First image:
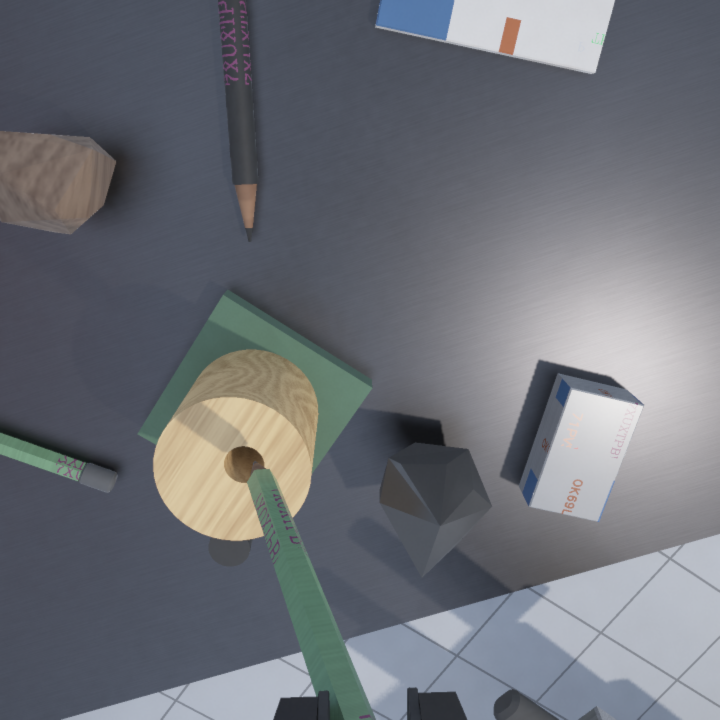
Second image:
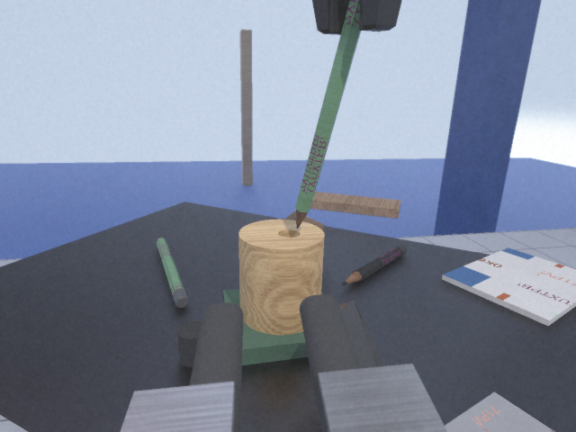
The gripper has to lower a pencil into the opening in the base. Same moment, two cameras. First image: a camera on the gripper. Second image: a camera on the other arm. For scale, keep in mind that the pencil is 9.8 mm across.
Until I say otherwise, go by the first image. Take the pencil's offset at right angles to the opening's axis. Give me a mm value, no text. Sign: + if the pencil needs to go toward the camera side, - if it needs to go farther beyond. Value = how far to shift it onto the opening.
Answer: -4.0

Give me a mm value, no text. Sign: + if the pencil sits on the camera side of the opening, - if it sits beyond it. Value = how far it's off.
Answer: 4.0

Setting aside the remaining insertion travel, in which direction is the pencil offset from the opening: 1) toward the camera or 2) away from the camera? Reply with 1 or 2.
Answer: 1

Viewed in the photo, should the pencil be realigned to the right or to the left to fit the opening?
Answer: Left

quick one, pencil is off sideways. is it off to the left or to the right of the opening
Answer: to the right

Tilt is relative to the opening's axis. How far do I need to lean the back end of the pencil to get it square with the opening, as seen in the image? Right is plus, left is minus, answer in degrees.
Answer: -16°

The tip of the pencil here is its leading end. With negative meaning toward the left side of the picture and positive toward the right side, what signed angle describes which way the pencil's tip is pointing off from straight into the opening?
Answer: -16°
